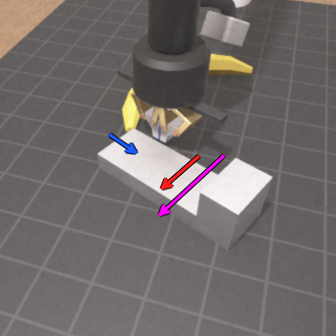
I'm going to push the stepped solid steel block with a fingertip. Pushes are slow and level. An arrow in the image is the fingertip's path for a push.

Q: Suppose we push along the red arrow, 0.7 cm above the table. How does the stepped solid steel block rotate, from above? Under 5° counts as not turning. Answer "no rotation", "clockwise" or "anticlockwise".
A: anticlockwise
